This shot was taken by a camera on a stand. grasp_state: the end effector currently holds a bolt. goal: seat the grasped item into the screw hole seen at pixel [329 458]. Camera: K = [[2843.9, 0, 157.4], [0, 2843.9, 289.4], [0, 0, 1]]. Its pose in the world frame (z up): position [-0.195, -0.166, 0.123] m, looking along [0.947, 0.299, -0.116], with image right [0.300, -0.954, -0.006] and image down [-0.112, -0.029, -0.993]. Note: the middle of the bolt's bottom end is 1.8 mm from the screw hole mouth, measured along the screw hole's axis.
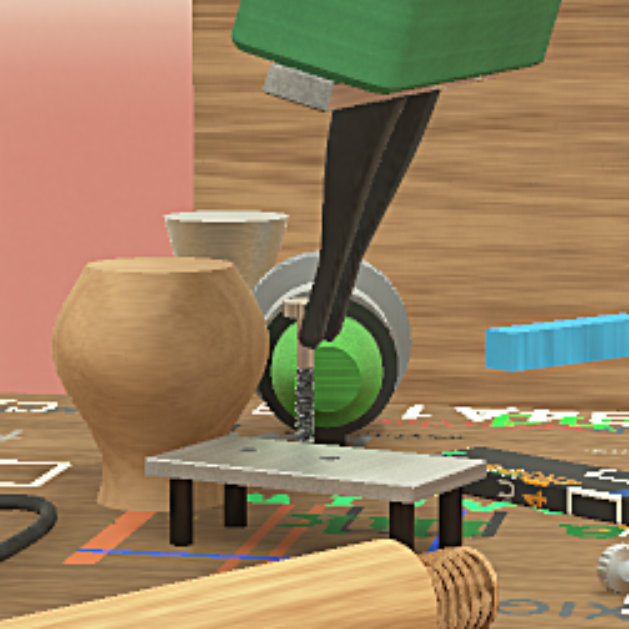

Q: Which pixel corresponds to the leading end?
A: (305, 440)
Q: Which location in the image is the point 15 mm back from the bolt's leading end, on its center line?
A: (305, 370)
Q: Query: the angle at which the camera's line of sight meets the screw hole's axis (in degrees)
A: 80 deg
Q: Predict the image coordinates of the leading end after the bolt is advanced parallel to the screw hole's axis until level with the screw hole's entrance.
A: (305, 449)
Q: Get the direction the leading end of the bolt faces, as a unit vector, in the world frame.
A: [0.01, 0.01, -1.00]
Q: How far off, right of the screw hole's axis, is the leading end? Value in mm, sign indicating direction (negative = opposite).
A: -5.2
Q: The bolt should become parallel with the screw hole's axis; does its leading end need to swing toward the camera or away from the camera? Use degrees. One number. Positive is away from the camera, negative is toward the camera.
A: 0
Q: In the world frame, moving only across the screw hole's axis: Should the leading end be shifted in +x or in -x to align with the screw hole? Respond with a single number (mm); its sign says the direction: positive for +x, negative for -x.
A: -9.2
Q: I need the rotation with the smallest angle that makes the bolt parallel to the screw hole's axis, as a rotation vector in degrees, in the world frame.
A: [0, 0, 0]
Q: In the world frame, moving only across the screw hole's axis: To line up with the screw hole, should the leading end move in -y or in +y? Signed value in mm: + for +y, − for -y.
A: -7.7
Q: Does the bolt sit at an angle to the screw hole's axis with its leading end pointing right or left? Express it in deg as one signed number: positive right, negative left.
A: 0
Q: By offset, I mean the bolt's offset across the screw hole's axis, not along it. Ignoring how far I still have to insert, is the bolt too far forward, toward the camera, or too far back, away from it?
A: It's too far back.
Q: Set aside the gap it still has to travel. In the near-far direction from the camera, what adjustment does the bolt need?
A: Move it nearer the camera.
